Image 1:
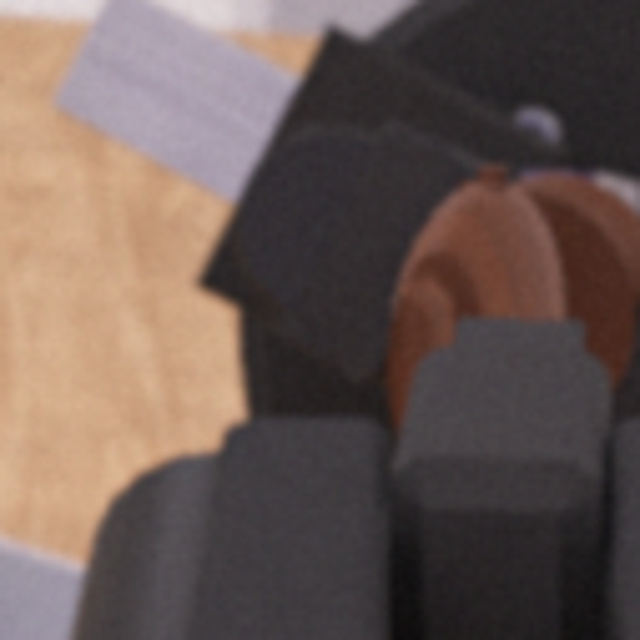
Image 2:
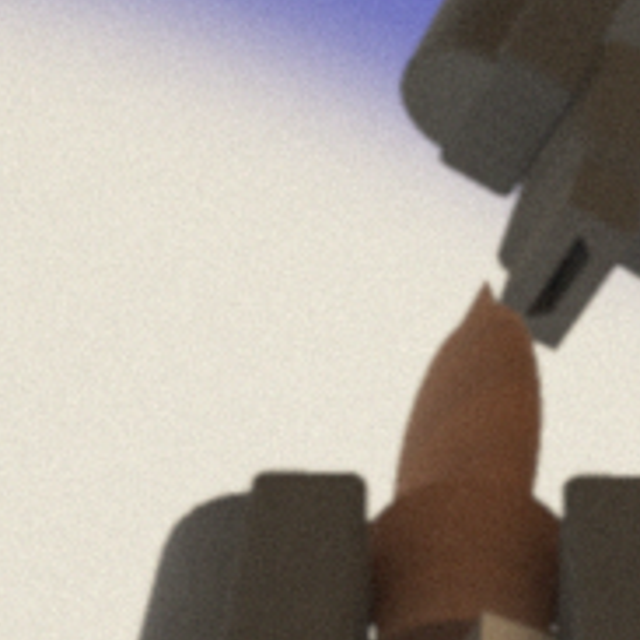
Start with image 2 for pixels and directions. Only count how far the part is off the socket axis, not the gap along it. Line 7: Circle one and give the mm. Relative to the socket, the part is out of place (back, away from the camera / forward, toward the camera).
Forward, toward the camera, 1 mm
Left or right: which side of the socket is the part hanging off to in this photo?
left
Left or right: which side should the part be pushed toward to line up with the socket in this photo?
right
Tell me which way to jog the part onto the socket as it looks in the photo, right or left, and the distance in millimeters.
Right, 6 millimeters
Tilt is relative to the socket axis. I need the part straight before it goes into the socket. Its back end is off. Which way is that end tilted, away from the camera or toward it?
Toward the camera.
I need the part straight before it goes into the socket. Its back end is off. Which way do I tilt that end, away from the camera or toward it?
Away from the camera.
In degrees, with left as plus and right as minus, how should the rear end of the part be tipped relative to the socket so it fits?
+11°
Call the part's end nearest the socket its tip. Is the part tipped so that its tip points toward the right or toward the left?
Its tip points toward the left.
